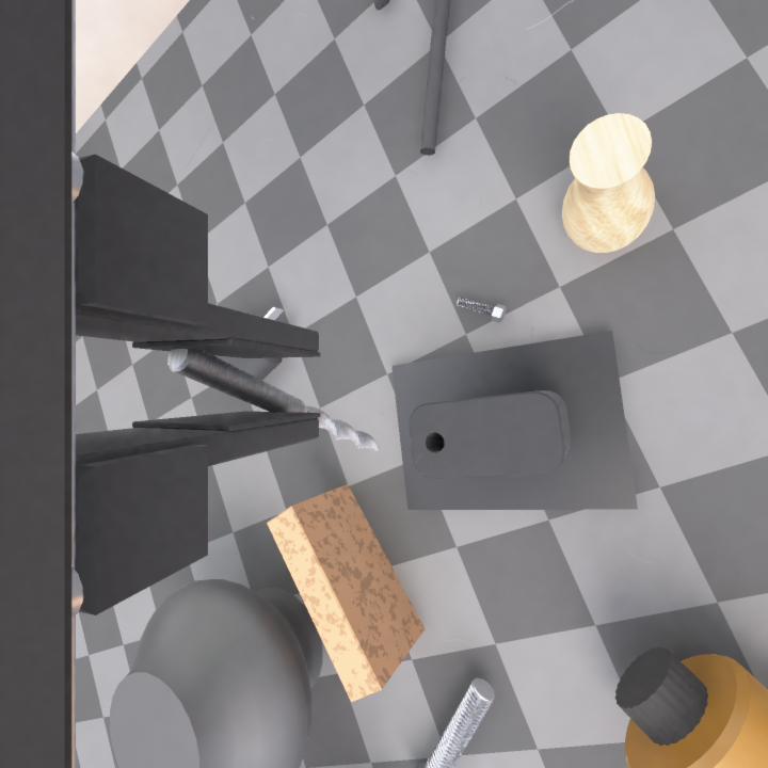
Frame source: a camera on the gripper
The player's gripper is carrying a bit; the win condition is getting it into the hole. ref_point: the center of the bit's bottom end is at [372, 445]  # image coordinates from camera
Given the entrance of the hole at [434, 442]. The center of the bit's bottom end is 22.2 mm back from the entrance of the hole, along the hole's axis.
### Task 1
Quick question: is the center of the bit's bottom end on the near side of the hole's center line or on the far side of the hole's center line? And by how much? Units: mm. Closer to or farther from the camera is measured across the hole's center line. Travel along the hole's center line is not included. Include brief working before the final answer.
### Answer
Leading end at [372, 445], hole at [434, 442]
Gap along the axis ≈ 22.2 mm
Pushed straight in, it lands at [400, 438]
Its miss has a component of 31.4 px to the far side
Scale that way ≈ 2.57 px/mm
Offset = 31.4 / 2.57 = 12.2 mm
So: Far side, 12.2 mm
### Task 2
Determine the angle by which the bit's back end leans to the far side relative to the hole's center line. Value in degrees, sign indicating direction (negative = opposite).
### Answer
-7
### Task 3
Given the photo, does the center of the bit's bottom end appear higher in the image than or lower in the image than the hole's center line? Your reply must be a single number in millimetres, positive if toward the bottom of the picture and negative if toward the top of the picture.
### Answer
-4.9
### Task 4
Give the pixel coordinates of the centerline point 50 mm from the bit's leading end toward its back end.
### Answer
[276, 401]
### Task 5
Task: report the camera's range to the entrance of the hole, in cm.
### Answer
15.6 cm
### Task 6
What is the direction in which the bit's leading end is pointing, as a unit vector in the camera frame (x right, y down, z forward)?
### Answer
[0.39, 0.32, 0.86]
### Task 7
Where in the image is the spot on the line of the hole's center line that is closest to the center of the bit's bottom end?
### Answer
[410, 450]
